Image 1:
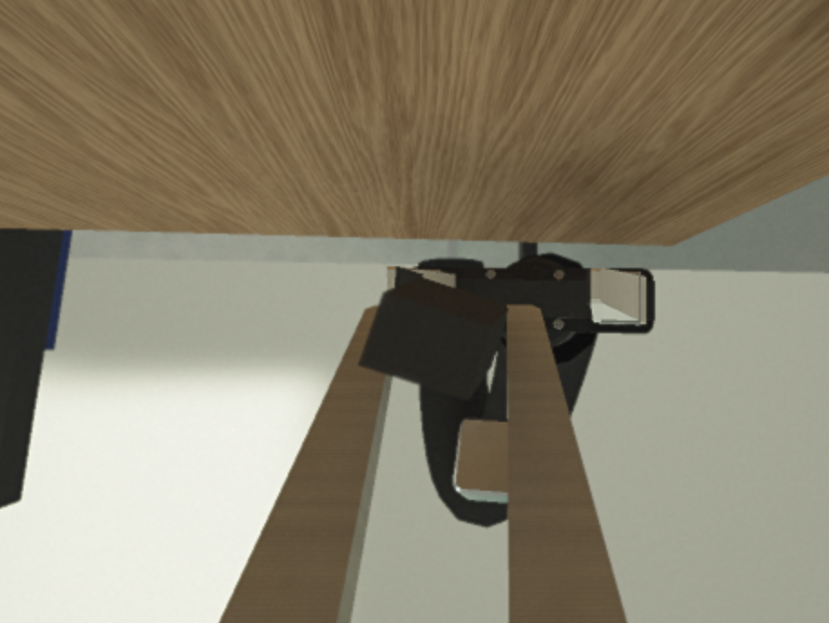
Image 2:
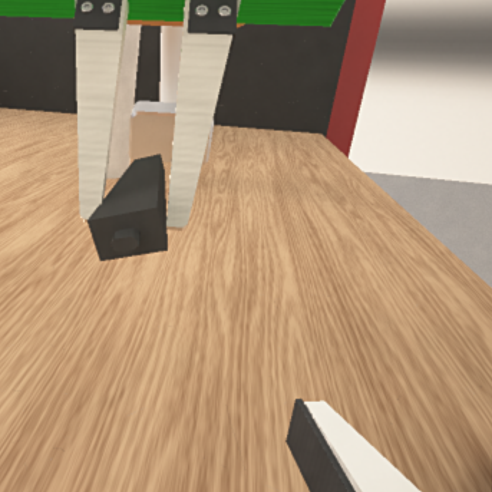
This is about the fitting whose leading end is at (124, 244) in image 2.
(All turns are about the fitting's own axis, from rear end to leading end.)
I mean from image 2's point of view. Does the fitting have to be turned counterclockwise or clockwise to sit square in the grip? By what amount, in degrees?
18 degrees clockwise
